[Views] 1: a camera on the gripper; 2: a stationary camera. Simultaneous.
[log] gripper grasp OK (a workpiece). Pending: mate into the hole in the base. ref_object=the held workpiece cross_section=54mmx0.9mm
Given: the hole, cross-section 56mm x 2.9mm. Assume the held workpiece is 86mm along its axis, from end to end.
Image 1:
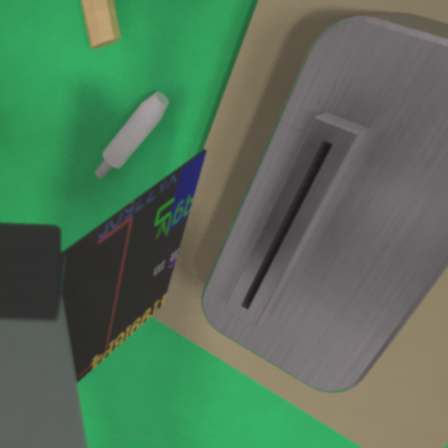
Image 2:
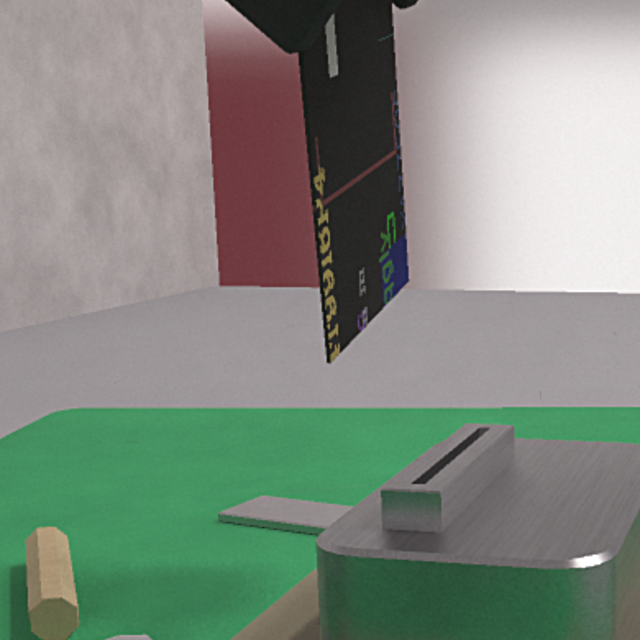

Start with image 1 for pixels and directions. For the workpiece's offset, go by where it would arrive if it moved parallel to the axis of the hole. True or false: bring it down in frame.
True

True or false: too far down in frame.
False

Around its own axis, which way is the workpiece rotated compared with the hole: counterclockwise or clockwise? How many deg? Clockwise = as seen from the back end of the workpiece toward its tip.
0°

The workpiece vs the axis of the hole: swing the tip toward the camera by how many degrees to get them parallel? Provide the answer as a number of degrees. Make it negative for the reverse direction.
-9

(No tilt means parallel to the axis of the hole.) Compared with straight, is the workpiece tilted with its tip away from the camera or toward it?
It's tilted with its tip toward the camera.

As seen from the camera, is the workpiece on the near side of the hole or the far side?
far
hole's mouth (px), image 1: (281, 233)
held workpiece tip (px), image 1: (181, 236)
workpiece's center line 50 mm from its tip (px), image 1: (71, 328)
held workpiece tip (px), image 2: (371, 319)
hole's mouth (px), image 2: (454, 453)
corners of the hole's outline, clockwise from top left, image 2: (410, 483), (479, 427), (490, 427), (424, 484)
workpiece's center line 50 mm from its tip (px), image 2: (353, 83)
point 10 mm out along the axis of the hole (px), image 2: (453, 408)
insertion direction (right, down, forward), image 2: [0.01, 0.97, 0.24]
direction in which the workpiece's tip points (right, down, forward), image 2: [0.03, 0.90, 0.43]
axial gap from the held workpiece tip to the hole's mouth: 29 mm
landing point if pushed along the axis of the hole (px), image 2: (375, 451)
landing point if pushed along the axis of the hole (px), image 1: (229, 211)

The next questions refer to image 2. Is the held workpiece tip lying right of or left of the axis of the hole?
left

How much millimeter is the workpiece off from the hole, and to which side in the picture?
17 mm to the left
